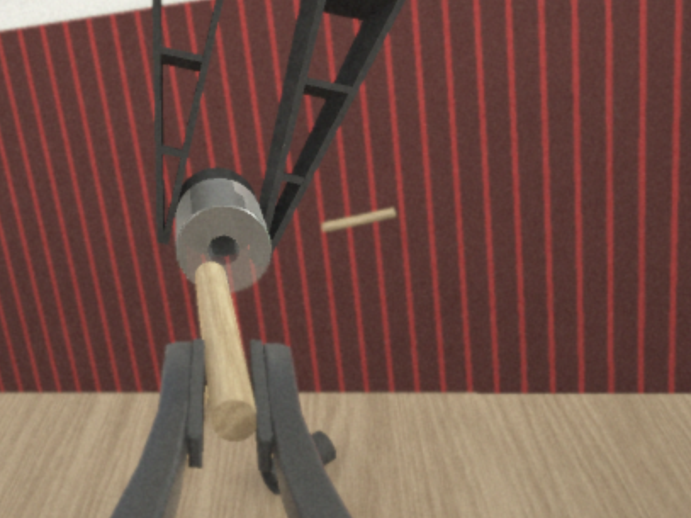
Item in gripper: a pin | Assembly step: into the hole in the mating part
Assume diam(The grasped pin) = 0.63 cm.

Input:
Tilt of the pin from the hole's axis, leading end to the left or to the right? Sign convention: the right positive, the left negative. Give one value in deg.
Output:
-1
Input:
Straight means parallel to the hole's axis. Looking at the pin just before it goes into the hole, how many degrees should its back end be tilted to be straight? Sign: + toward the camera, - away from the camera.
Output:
-2°
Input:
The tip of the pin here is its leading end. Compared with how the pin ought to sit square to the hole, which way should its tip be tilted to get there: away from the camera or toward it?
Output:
Toward it
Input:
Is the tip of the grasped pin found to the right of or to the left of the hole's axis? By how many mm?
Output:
4 mm left
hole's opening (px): [223, 250]
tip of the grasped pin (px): [210, 276]
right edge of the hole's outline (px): [239, 248]
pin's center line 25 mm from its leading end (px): [219, 332]
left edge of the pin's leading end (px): [195, 278]
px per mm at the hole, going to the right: 4.6
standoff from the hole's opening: 10 mm
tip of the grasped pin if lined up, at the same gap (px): [226, 269]
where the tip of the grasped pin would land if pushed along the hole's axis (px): [208, 256]
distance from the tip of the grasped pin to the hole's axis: 4 mm
